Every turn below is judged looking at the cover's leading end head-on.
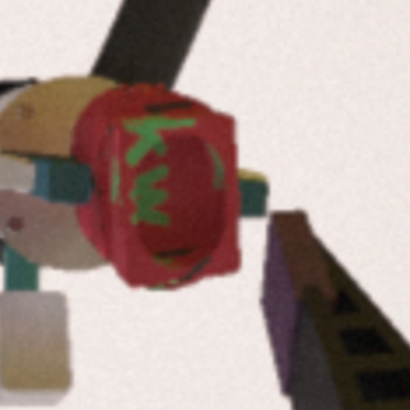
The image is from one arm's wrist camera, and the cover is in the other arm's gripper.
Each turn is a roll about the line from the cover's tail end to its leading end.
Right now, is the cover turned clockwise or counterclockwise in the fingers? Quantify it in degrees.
Counterclockwise, 11°
